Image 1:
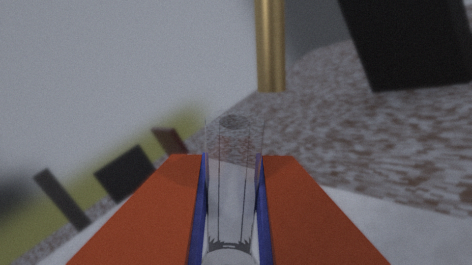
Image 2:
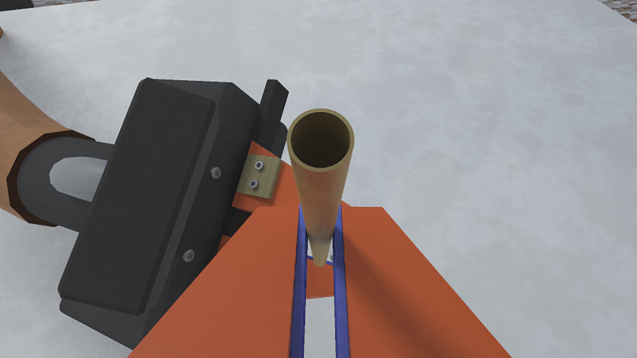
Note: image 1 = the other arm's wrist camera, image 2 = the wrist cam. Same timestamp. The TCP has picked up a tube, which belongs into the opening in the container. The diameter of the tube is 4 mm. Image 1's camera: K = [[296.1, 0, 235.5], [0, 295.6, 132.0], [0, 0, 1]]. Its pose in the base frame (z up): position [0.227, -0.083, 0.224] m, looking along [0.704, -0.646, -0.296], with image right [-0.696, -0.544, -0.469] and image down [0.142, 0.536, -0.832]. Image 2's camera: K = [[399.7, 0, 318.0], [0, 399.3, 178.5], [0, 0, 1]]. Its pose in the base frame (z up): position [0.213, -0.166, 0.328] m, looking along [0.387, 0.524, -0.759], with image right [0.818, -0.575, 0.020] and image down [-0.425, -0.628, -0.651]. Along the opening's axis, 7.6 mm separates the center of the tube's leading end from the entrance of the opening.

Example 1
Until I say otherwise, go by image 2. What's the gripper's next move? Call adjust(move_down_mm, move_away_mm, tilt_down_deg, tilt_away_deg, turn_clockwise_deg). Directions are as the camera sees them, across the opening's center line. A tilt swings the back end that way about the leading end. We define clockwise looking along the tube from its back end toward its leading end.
adjust(-4.7, -4.6, 5, 17, 0)
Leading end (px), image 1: (271, 91)
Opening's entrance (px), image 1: (234, 121)
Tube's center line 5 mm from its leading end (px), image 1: (270, 54)
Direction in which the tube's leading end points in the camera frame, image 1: [0.06, 0.97, 0.24]
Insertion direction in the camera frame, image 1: [-0.04, 0.86, 0.51]
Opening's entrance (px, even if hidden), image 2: (342, 250)
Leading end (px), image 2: (320, 260)
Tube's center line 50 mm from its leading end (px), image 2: (320, 244)
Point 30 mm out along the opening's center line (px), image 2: (313, 242)
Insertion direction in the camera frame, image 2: [0.31, 0.24, 0.92]
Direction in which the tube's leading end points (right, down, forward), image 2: [0.00, 0.26, 0.96]
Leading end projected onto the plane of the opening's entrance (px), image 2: (327, 262)
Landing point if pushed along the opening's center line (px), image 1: (266, 136)
